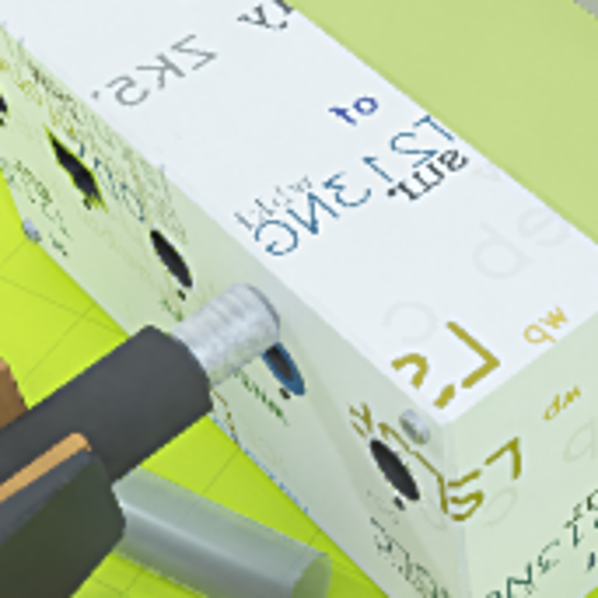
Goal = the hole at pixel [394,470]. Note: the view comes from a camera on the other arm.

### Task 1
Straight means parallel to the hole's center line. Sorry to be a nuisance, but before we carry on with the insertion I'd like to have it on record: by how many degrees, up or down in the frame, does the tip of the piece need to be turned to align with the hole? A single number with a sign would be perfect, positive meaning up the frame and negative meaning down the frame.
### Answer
-2°

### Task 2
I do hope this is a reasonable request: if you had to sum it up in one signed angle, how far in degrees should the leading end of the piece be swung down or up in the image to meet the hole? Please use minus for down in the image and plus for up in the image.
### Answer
-2°

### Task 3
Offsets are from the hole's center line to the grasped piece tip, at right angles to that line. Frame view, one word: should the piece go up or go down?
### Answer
down

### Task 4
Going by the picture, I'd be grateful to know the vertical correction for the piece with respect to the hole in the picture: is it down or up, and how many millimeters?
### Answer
Down, 27 mm

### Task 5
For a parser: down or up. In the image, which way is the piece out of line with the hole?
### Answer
up

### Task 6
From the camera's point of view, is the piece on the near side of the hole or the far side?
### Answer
The far side.

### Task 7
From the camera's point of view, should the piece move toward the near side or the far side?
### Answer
Toward the near side.
